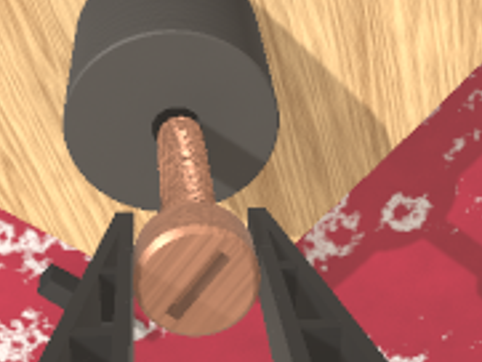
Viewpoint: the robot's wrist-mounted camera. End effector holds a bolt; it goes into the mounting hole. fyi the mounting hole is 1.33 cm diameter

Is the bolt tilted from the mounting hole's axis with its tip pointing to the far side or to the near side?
Far side

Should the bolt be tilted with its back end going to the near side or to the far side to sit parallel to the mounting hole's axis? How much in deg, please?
Far side, 14 degrees

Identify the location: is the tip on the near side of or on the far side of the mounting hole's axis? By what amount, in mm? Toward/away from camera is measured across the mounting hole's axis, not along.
Far side, 0.4 mm

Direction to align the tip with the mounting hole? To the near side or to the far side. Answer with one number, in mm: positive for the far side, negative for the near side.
-0.4

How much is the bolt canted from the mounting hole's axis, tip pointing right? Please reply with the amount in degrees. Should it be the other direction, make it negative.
-1
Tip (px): (180, 136)
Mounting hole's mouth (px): (176, 128)
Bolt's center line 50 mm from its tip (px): (189, 218)
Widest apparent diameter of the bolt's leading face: 44 px
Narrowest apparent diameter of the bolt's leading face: 41 px
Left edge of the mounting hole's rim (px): (151, 130)
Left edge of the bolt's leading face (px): (158, 138)
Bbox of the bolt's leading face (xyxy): [158, 115, 202, 157]
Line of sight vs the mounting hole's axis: 33 degrees
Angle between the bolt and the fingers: 0 degrees
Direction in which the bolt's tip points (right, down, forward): [-0.02, -0.42, 0.91]
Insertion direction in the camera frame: [-0.02, -0.62, 0.78]
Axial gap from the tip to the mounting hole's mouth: 3.4 mm
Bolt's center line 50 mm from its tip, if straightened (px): (187, 266)
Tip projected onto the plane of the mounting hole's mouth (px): (179, 129)
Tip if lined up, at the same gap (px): (177, 135)
